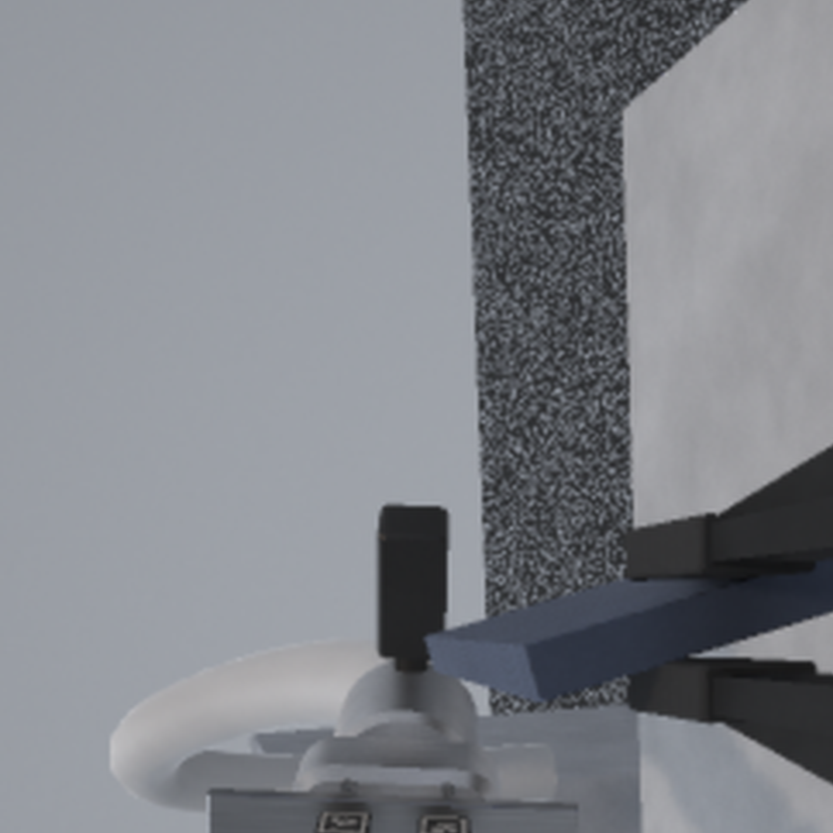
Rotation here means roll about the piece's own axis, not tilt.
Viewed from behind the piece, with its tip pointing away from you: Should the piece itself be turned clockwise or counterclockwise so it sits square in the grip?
Clockwise
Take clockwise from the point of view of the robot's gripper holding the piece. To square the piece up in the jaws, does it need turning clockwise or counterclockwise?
Clockwise
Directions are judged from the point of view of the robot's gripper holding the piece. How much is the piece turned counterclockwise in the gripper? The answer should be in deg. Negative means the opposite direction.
+15
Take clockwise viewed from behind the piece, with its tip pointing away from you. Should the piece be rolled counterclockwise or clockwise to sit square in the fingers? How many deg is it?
Clockwise, 15 deg
